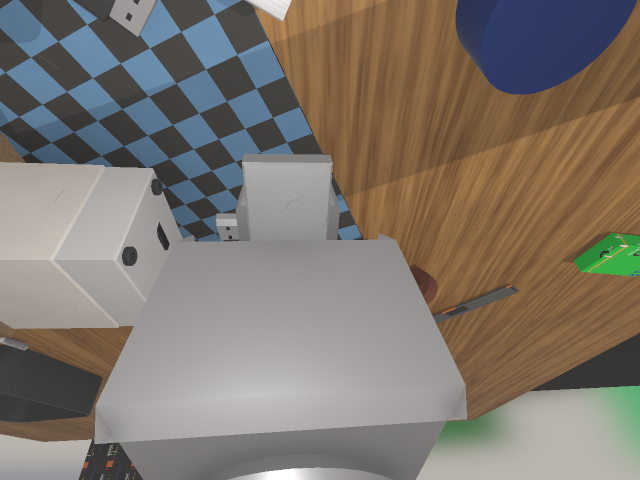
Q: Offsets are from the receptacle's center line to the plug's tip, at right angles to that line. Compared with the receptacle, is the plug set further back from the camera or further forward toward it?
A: Further forward
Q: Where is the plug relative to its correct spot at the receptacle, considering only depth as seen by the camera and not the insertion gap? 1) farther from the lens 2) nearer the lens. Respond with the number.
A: 2
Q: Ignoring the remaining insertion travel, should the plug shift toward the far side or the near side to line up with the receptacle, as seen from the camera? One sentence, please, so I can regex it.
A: It should shift toward the far side.
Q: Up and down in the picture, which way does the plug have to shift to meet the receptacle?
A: Down
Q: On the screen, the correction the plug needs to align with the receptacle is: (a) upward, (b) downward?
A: (b) downward
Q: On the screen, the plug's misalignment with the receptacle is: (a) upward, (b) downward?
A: (a) upward
